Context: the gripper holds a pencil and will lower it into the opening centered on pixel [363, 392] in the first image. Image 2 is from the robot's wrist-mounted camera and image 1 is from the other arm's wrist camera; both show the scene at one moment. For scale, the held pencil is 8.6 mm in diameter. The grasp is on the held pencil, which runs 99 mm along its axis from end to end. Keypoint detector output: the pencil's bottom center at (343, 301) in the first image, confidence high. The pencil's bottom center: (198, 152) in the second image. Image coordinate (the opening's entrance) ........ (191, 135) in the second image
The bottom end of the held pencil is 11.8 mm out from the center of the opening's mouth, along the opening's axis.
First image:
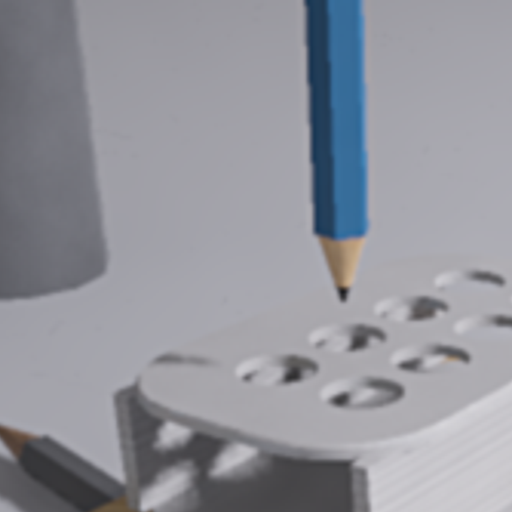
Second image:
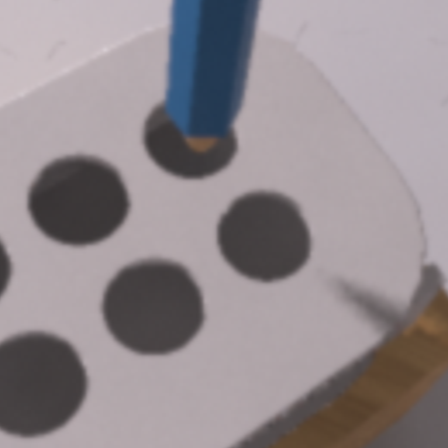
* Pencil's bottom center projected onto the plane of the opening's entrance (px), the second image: (191, 191)
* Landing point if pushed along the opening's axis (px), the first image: (348, 374)
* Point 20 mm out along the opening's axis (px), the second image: (204, 60)
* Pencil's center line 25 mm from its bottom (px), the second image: (211, 41)

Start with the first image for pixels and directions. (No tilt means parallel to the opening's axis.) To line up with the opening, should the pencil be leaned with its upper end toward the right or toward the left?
Its upper end should be leaned toward the left.

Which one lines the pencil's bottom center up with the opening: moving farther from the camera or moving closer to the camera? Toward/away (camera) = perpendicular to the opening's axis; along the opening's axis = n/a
Closer
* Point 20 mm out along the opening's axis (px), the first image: (354, 264)
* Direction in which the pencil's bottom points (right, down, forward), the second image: [-0.18, 0.46, 0.87]
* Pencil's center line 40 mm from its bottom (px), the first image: (335, 29)
